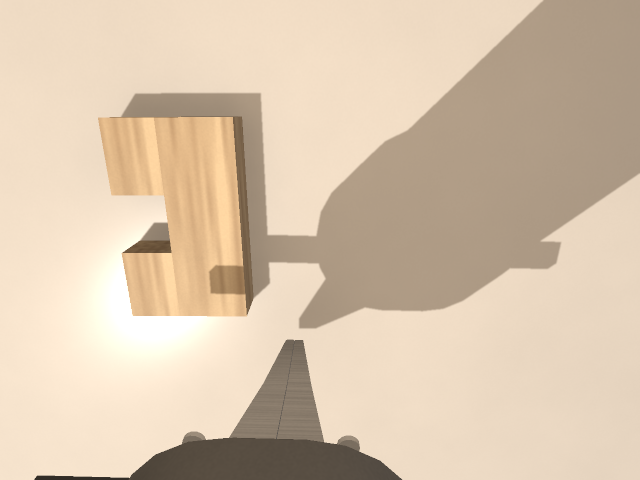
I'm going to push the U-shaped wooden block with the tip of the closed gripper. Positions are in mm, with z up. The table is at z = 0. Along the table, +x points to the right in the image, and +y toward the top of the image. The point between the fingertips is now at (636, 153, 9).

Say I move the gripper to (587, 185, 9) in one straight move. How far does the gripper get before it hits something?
About 24 mm
